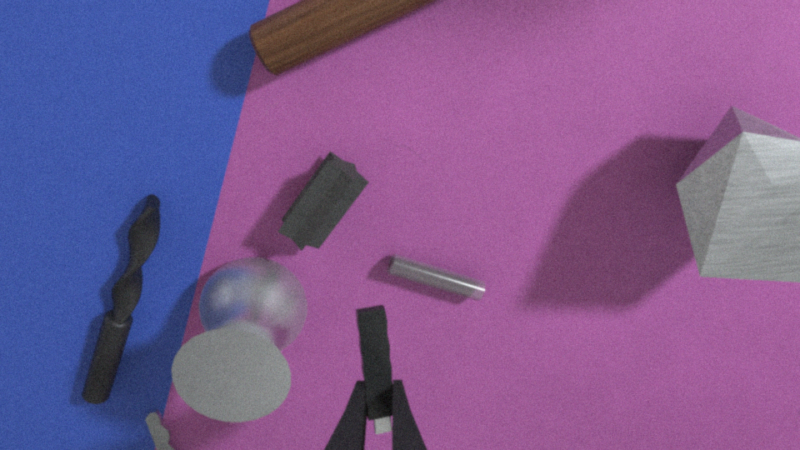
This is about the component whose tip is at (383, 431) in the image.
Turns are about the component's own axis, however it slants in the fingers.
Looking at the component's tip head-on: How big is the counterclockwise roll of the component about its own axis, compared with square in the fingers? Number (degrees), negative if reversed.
-13

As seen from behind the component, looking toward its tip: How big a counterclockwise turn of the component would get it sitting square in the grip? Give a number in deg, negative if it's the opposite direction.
-13

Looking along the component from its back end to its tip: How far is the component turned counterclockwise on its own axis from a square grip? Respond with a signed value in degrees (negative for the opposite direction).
13

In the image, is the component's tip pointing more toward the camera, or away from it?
Away
